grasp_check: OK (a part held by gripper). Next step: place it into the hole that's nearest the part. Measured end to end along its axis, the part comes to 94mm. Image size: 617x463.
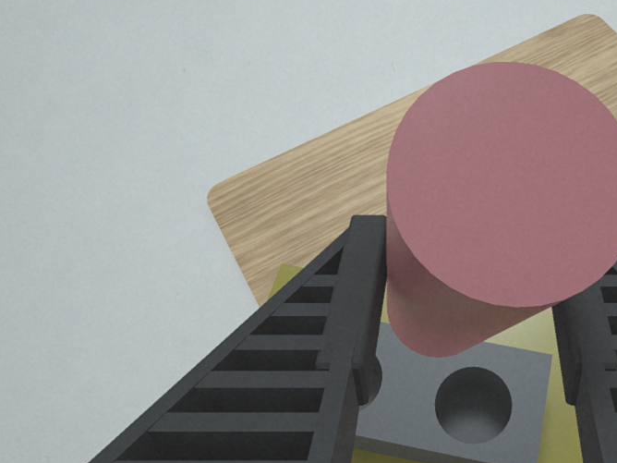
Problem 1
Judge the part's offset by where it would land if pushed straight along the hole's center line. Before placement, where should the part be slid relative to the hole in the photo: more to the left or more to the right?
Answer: It should be slid more to the right.

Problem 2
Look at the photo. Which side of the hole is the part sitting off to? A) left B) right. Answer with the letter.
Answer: A

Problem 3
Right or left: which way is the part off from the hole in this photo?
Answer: It's off to the left.

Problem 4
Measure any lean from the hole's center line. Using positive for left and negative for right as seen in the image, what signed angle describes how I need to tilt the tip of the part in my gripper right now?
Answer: -7.1°

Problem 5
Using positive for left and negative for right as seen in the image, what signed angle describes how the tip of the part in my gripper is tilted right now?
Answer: 7.1°

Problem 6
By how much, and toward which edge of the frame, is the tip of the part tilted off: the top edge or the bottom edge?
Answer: 15.5° toward the top edge

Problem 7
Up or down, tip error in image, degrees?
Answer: Up 15.5°

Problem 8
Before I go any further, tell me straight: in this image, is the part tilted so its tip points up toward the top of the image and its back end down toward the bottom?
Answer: Yes
